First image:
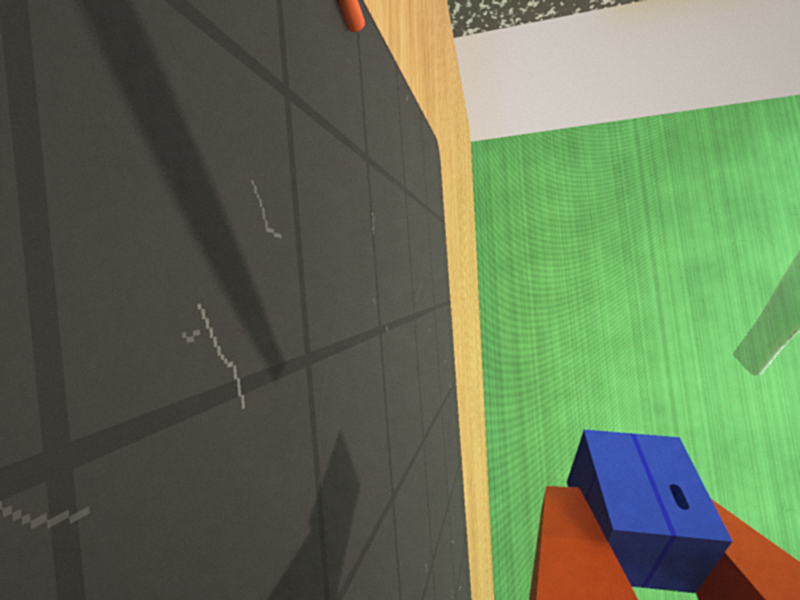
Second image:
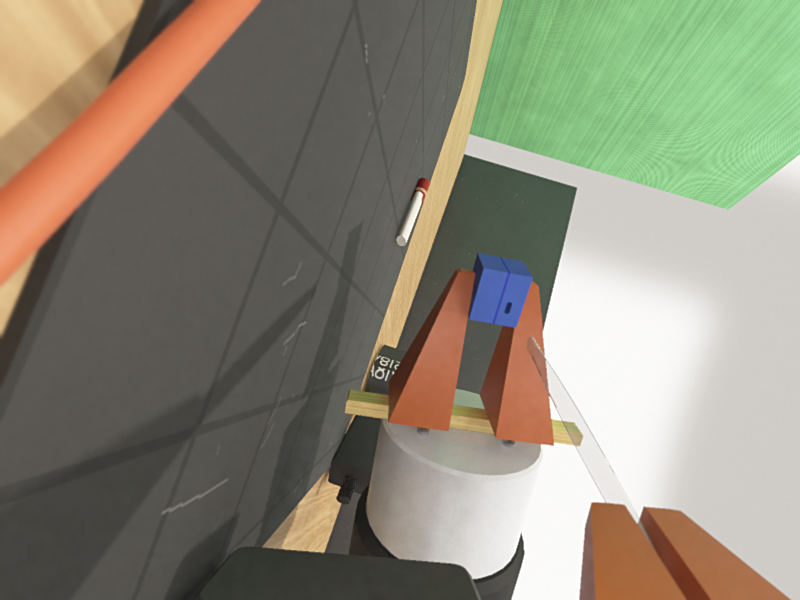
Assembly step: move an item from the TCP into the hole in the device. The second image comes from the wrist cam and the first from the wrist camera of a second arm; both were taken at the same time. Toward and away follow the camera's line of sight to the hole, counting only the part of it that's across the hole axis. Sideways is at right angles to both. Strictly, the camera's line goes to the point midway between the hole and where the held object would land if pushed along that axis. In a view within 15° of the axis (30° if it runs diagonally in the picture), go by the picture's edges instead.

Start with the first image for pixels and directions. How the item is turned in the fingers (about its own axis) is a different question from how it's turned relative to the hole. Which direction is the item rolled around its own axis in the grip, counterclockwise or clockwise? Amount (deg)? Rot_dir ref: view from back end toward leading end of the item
0°

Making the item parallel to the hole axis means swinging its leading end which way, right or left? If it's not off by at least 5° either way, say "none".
right

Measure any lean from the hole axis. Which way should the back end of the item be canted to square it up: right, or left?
It should be canted left.

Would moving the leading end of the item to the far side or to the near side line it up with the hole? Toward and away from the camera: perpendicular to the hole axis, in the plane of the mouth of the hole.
near side

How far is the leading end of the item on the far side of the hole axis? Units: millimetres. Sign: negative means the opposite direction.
1.8

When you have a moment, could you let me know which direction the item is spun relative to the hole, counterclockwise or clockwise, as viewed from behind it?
Counterclockwise
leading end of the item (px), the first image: (746, 364)
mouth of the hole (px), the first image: (679, 496)
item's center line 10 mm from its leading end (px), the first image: (790, 306)
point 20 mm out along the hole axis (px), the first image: (726, 410)
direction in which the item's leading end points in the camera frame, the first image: [-0.10, 0.80, 0.60]
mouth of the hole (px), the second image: (508, 308)
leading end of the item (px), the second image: (529, 342)
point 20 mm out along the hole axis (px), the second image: (520, 335)
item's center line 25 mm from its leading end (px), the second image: (560, 397)
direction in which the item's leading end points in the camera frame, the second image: [-0.07, -0.48, 0.87]
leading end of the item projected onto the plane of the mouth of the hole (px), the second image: (511, 303)
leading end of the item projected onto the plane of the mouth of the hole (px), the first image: (678, 487)
